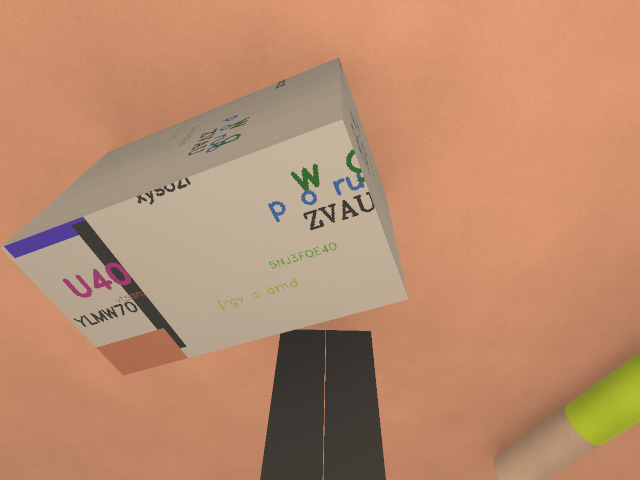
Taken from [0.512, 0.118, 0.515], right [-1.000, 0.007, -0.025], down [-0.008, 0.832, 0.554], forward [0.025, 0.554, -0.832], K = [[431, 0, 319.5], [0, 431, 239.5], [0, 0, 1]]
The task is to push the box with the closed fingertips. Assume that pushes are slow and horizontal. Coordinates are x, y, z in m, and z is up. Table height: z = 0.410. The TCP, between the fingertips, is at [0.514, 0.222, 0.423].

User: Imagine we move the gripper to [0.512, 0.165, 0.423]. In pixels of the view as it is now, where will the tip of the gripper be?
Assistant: [331, 189]

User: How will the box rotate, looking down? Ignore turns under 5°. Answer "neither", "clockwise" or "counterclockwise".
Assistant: counterclockwise

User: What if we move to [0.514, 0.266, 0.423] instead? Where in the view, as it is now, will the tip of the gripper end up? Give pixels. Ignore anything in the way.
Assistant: [325, 436]

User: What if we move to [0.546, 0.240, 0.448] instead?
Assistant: [211, 462]

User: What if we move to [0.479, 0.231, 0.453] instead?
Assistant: [456, 470]

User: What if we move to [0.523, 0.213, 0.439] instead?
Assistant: [291, 378]

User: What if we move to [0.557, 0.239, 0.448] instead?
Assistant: [172, 460]
